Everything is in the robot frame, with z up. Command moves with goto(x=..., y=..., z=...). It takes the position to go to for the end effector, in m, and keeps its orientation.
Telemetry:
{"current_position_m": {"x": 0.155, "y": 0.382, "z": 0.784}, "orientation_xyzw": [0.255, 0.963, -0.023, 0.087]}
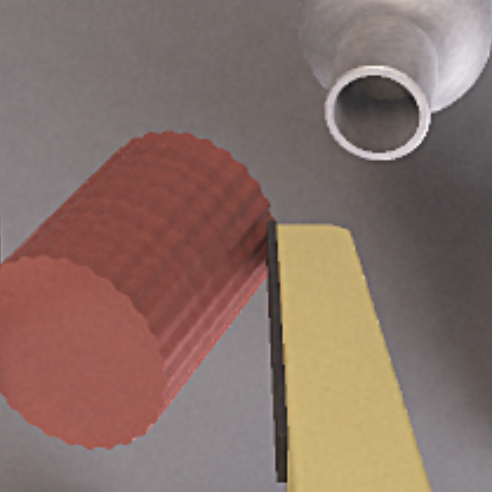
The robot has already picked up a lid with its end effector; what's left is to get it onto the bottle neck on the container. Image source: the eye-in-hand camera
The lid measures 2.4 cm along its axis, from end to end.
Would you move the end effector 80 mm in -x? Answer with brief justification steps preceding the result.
Now at {"x": 0.155, "y": 0.382, "z": 0.784}
Move by {"x": -0.080, "y": 0.000, "z": 0.000}
x: 0.155 - 0.080 = 0.075
y: 0.382 + 0.000 = 0.382
z: 0.784 + 0.000 = 0.784
=> goto(x=0.075, y=0.382, z=0.784)
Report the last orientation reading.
[0.255, 0.963, -0.023, 0.087]
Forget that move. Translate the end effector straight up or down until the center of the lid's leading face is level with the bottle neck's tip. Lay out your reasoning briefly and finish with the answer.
Now at {"x": 0.155, "y": 0.382, "z": 0.784}
Move by {"x": 0.000, "y": 0.000, "z": -0.024}
x: 0.155 + 0.000 = 0.155
y: 0.382 + 0.000 = 0.382
z: 0.784 - 0.024 = 0.760
=> goto(x=0.155, y=0.382, z=0.760)
